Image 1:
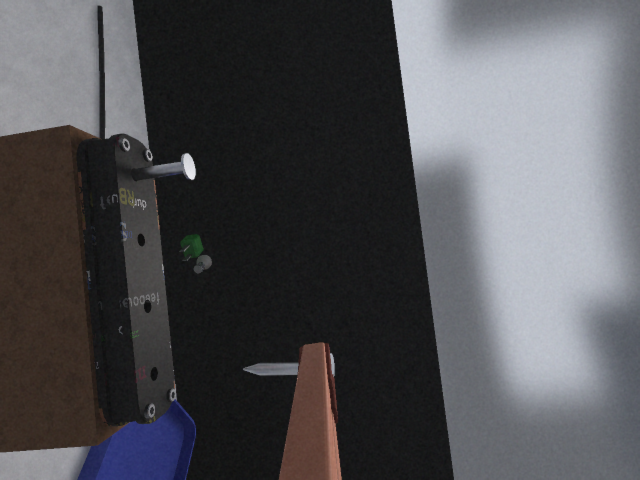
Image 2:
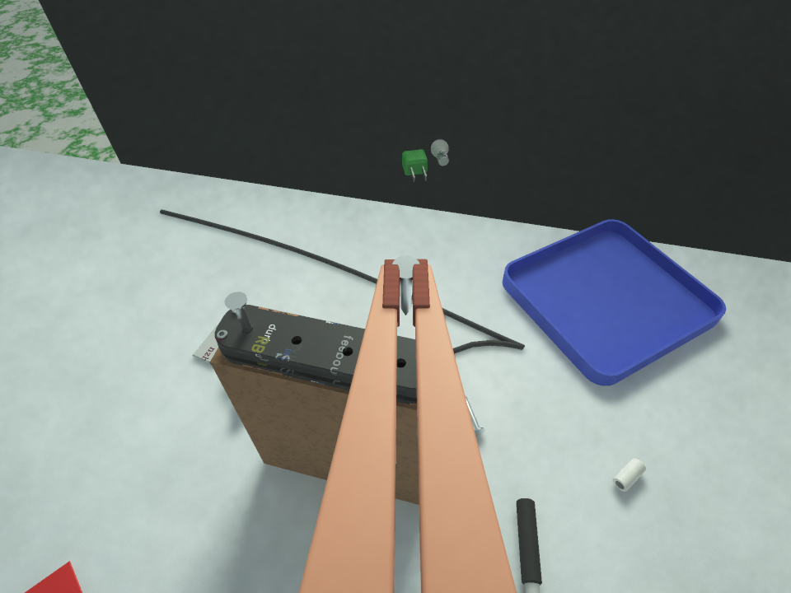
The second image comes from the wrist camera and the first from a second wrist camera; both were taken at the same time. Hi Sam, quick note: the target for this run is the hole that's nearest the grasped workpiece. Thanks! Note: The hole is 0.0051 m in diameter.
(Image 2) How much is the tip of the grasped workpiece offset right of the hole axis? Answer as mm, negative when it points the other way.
2
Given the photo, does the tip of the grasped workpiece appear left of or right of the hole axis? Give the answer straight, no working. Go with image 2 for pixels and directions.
Right
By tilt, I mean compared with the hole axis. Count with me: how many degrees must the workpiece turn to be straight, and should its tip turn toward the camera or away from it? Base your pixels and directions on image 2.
8.0 degrees, toward the camera.
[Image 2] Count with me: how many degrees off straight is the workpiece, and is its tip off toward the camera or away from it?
8.0 degrees, away from the camera.
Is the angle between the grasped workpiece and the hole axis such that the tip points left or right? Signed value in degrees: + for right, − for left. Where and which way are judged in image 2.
0.0
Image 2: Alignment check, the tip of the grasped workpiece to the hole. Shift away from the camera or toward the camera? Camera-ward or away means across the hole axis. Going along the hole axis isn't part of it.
Toward
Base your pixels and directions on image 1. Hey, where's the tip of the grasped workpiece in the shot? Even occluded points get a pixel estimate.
[243, 369]
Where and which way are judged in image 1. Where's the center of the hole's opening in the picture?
[154, 373]
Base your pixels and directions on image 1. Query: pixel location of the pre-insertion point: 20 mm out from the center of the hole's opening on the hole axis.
[204, 369]
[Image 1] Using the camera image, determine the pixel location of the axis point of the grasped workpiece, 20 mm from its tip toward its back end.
[294, 368]
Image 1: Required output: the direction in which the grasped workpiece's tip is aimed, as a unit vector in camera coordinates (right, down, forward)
[-0.97, 0.09, 0.24]
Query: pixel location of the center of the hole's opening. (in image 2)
[400, 363]
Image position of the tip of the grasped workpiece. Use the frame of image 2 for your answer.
[405, 314]
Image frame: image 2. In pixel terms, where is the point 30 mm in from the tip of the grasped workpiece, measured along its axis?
[406, 273]
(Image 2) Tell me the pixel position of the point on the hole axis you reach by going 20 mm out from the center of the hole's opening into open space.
[400, 337]
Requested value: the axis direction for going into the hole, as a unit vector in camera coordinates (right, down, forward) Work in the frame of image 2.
[0.01, 0.65, 0.76]
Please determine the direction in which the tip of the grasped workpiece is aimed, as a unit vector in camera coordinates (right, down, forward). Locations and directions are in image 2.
[0.01, 0.54, 0.84]
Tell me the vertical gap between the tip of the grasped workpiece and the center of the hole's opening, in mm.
34 mm
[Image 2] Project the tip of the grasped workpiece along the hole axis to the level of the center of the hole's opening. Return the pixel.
[405, 360]
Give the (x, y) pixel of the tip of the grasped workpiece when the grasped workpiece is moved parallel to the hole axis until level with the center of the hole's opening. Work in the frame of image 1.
[157, 377]
